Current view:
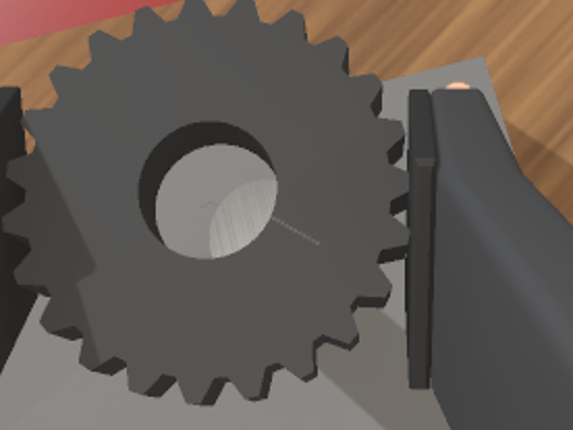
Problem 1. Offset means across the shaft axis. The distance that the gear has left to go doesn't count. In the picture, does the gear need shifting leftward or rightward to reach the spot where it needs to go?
It needs shifting rightward.
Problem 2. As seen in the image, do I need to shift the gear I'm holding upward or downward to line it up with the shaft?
downward
